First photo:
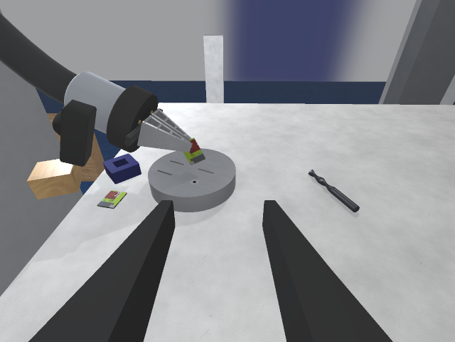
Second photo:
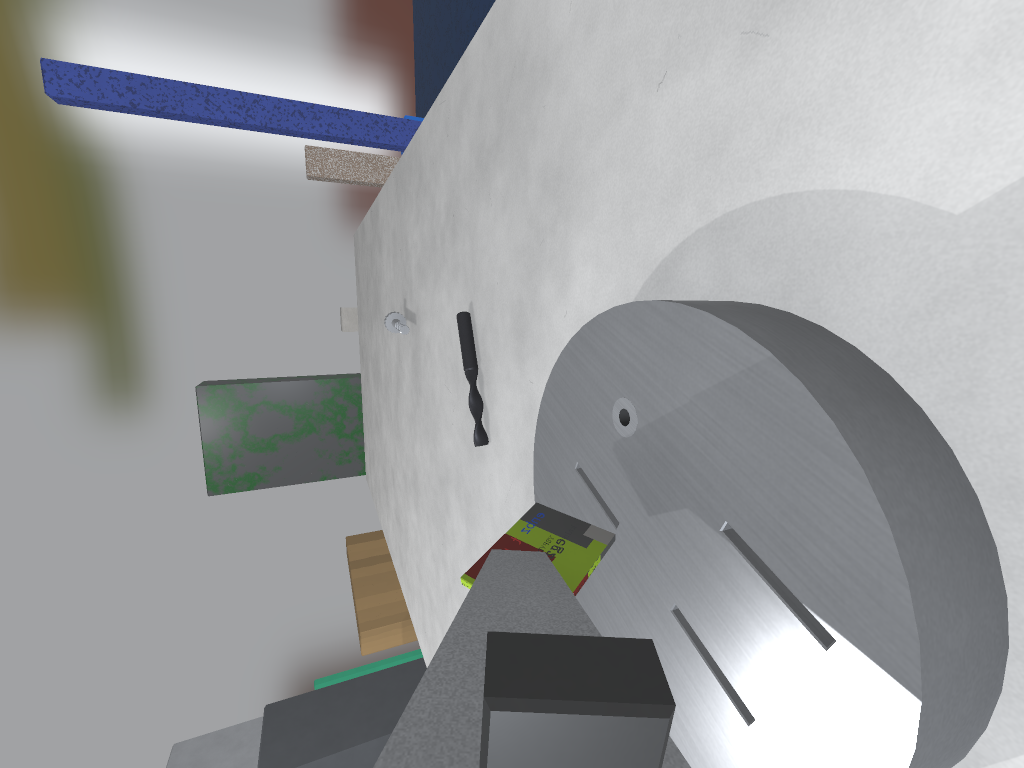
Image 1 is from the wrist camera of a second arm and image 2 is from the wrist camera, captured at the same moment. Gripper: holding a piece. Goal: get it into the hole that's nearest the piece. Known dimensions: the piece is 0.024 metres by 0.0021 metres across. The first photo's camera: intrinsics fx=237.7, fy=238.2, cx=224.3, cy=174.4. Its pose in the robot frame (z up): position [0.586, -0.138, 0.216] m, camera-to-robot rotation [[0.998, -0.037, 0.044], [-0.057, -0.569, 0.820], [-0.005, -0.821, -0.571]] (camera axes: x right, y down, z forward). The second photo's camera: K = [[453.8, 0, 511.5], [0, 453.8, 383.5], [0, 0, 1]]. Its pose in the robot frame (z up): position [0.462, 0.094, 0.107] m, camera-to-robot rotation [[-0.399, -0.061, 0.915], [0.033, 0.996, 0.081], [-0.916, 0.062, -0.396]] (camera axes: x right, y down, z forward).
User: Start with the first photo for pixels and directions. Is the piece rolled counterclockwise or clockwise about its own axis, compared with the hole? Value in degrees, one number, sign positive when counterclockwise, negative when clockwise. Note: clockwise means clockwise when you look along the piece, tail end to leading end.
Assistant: 16
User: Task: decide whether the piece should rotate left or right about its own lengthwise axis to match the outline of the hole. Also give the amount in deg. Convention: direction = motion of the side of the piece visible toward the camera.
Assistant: left, 16 degrees
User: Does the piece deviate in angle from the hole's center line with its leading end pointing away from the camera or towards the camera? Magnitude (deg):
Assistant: towards, 20 degrees
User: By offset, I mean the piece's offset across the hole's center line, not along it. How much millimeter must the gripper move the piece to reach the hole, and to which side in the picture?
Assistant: 10 mm to the right
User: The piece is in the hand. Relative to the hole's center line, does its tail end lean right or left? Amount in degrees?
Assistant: left, 25 degrees
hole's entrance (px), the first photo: (205, 170)
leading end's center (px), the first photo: (198, 162)
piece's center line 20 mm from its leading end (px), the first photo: (190, 149)
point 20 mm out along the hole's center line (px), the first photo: (205, 158)
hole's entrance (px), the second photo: (595, 493)
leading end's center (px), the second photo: (574, 519)
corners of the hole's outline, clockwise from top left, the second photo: (577, 463), (618, 522), (615, 528), (575, 468)
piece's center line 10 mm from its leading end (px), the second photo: (554, 542)
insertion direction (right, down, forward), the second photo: [0.92, -0.06, 0.40]
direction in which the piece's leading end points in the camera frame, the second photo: [0.60, -0.37, 0.71]
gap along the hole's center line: 13 mm
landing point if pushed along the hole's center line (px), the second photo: (615, 511)
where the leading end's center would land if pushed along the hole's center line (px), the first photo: (198, 170)
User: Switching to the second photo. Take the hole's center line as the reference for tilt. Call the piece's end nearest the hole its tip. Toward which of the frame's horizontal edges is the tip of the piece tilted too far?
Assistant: Toward the top edge
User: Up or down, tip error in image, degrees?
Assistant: Up 26°
